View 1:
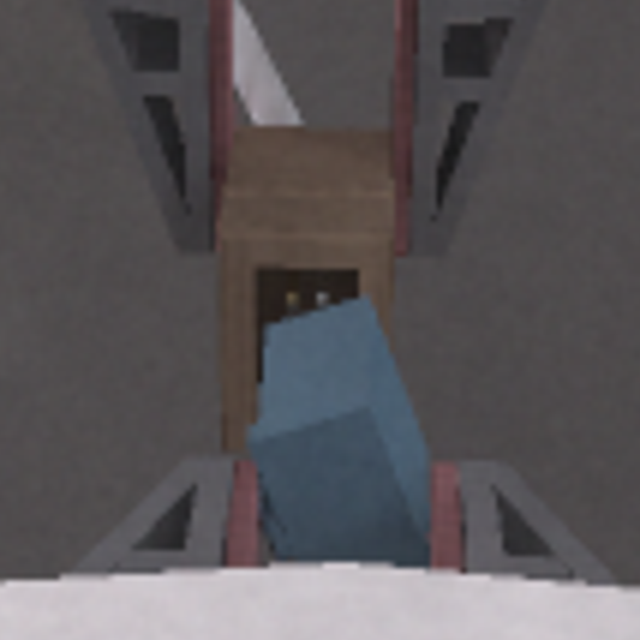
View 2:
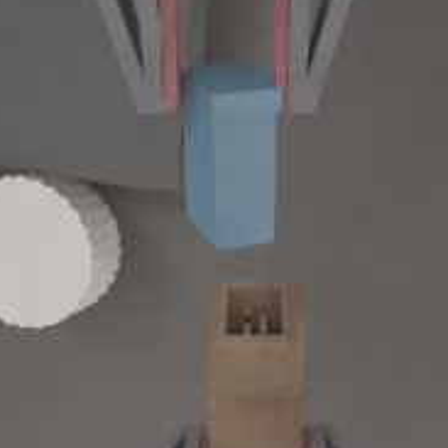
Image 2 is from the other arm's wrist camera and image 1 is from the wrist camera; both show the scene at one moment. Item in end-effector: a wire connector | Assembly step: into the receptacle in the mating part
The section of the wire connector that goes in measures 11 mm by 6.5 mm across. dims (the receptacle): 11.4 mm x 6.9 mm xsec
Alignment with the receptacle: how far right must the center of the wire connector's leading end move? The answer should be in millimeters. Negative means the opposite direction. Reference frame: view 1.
-2.8
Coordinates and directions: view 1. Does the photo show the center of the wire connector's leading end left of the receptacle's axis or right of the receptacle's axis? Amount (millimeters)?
Right, 2.8 mm
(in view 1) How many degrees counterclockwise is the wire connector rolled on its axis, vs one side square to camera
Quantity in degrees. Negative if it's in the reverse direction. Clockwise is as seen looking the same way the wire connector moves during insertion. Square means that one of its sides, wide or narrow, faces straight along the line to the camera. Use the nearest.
20
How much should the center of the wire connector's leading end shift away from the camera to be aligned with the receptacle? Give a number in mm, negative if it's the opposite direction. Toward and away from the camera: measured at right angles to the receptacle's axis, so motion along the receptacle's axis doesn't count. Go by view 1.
2.7
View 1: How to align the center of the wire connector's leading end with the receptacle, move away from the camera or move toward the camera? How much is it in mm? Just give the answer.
Away, 2.7 mm
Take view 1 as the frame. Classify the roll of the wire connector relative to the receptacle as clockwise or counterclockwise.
Counterclockwise
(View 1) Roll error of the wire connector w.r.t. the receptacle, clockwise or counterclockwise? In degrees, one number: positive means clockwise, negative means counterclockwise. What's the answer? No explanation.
-20
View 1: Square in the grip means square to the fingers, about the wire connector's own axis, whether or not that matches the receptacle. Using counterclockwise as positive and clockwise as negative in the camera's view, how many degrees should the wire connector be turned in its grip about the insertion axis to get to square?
-20°
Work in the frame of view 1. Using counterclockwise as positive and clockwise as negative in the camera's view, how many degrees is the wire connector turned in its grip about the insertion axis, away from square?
+20°
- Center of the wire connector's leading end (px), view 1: [347, 385]
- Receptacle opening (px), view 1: [305, 348]
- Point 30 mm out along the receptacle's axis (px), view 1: [291, 570]
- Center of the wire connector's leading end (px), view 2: [229, 230]
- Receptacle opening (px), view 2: [255, 310]
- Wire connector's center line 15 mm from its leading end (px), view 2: [226, 86]
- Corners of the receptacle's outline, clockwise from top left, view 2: [228, 288], [282, 288], [284, 334], [225, 334]
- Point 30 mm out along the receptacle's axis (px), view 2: [254, 42]
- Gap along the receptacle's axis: 11.4 mm
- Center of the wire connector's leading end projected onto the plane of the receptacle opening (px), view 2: [231, 320]
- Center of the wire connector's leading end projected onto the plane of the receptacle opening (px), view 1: [348, 313]
